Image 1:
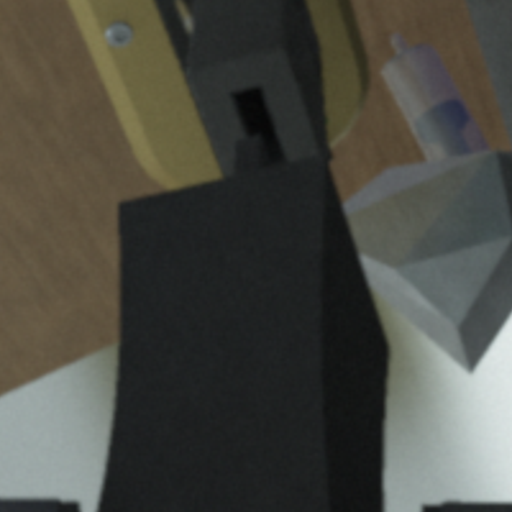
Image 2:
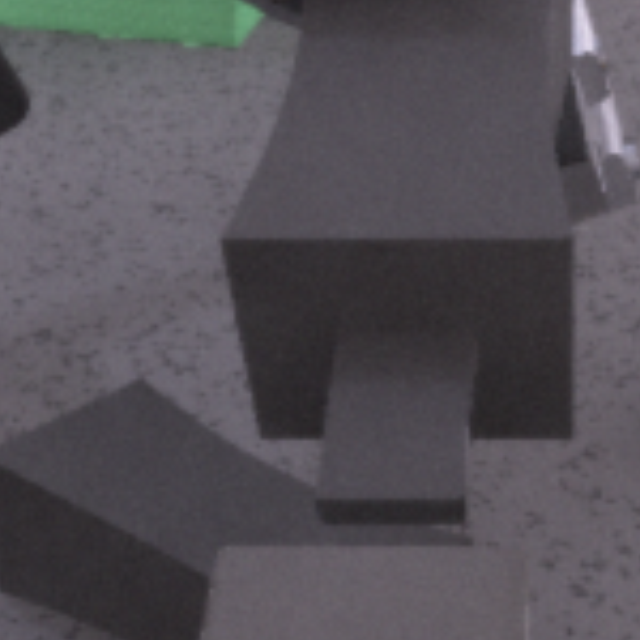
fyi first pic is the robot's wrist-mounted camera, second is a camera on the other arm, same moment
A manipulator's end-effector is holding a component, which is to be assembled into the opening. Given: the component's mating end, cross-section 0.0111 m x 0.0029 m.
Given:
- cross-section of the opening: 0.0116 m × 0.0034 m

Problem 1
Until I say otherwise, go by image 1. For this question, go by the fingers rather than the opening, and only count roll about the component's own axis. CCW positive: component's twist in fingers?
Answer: +17°

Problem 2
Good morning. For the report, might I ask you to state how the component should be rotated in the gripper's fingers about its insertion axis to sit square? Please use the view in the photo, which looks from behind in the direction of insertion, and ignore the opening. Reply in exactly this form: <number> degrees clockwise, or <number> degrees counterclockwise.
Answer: 17 degrees clockwise
